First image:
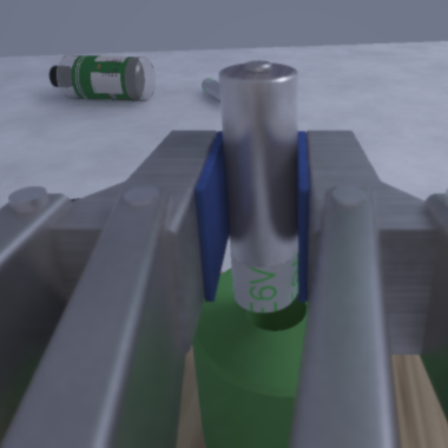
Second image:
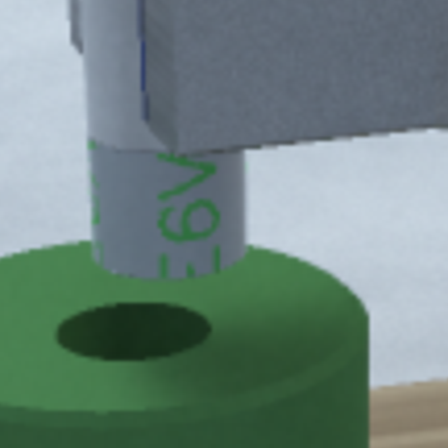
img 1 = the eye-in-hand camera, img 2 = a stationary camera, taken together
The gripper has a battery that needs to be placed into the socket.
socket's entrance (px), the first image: (275, 308)
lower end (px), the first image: (265, 291)
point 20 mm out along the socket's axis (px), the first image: (274, 236)
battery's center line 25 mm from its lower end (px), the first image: (262, 192)
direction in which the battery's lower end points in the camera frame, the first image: [0.00, 0.91, 0.41]
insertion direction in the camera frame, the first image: [0.00, 0.91, 0.41]
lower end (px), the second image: (170, 254)
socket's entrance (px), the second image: (133, 330)
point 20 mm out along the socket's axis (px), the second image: (123, 121)
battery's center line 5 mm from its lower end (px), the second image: (168, 202)
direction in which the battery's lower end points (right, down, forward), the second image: [0.06, 0.83, 0.55]
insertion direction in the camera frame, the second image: [0.06, 0.83, 0.55]
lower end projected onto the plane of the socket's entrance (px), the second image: (173, 333)
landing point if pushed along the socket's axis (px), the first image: (266, 318)

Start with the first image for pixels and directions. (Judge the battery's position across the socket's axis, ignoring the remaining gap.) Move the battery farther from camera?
Yes

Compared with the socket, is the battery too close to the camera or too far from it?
Too close

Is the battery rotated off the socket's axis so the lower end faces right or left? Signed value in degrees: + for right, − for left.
0

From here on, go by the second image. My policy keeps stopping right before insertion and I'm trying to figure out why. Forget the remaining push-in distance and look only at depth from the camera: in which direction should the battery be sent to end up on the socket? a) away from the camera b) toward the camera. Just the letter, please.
a
